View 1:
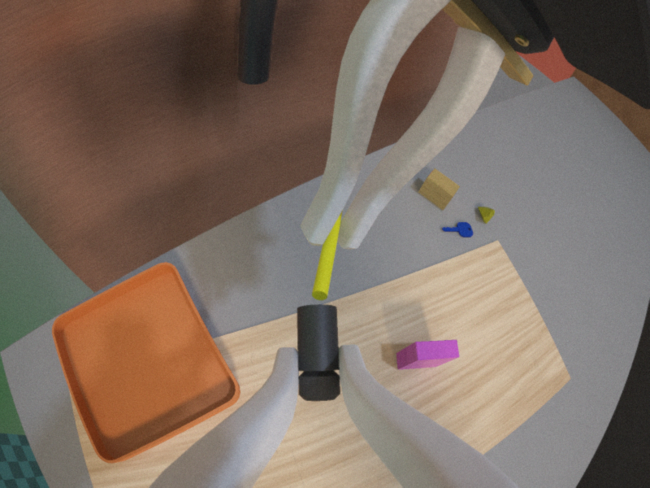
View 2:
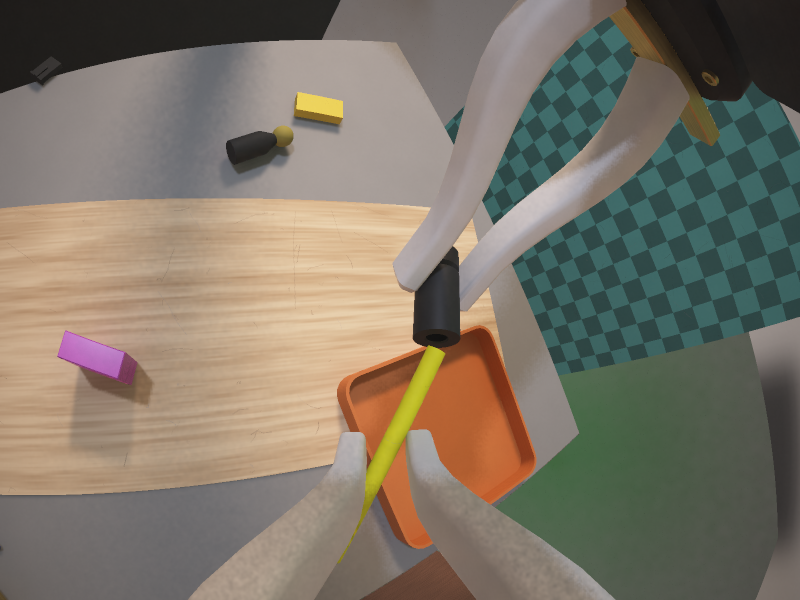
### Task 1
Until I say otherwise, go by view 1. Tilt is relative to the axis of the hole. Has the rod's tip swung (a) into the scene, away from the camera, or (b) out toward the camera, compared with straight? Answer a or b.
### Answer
b
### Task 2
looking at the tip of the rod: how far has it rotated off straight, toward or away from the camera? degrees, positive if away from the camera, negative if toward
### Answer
-24°
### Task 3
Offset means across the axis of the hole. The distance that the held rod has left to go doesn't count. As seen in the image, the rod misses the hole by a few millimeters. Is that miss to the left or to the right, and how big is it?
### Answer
To the right, 0.9 mm
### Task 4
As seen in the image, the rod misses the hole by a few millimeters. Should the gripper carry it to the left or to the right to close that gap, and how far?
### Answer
To the left, 0.9 mm
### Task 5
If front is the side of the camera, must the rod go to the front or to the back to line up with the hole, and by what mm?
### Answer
To the back, 1.2 mm.
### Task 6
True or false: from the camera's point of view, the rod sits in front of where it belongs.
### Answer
True
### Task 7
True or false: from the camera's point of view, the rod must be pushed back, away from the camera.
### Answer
True
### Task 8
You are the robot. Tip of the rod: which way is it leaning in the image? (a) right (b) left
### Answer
b
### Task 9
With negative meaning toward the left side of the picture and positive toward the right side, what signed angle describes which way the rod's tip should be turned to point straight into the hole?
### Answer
+11°
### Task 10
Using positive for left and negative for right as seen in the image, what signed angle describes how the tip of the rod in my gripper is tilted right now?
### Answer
11°
